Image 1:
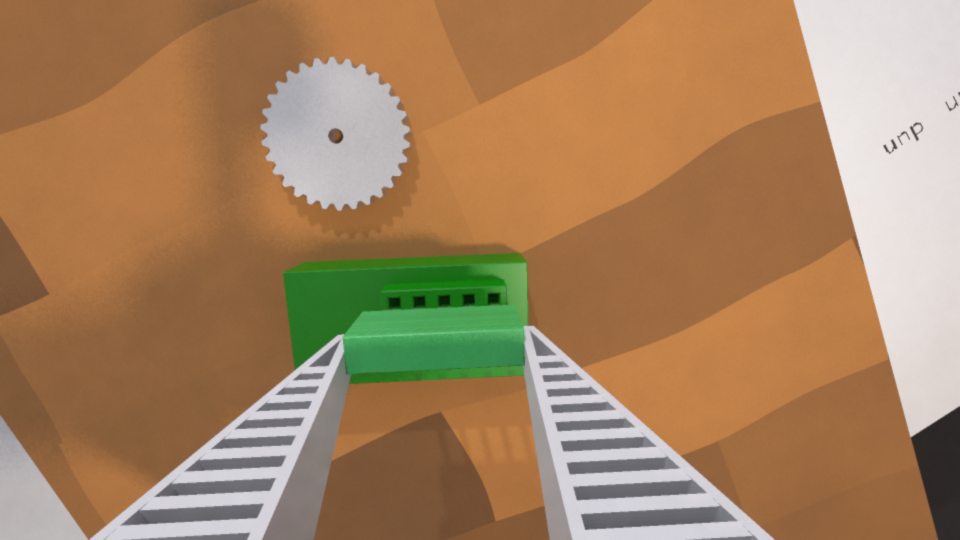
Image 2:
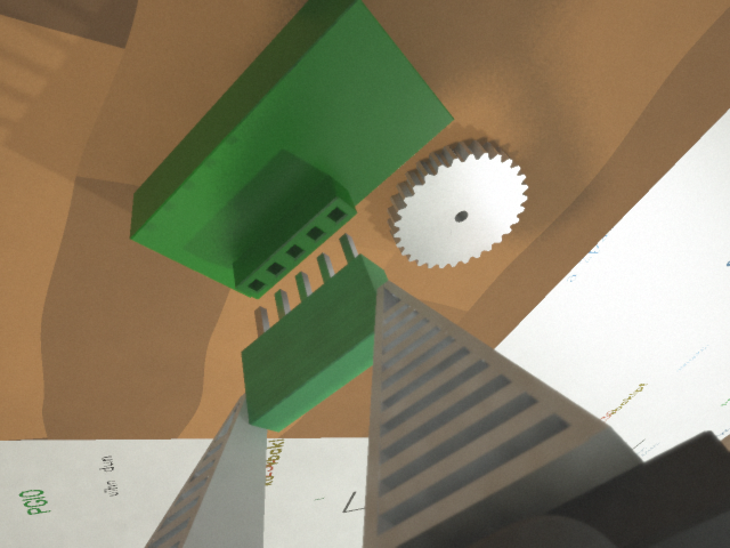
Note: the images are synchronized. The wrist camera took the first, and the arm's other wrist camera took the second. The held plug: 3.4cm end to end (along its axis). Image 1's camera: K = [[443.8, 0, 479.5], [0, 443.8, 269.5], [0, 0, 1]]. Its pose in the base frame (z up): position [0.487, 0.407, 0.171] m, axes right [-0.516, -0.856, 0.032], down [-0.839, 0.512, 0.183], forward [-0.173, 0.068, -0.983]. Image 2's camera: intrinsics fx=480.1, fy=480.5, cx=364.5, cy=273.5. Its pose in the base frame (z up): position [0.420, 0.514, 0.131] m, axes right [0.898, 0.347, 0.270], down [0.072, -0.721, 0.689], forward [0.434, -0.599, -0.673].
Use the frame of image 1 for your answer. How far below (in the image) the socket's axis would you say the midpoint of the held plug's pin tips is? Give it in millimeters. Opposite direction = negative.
0
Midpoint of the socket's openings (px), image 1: (444, 301)
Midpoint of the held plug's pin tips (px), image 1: (441, 310)
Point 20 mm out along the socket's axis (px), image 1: (440, 319)
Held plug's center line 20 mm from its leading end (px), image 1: (438, 332)
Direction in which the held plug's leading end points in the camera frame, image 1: [-0.04, -0.19, 0.98]
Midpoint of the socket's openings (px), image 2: (295, 252)
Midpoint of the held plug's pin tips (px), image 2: (301, 275)
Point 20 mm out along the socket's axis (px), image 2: (308, 305)
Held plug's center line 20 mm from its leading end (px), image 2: (315, 334)
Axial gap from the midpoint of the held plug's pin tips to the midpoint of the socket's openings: 10 mm
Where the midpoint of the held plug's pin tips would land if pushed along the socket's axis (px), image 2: (294, 251)
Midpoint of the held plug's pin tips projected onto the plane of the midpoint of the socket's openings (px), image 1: (443, 302)
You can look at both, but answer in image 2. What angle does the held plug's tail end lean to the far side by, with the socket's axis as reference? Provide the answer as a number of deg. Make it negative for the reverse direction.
0
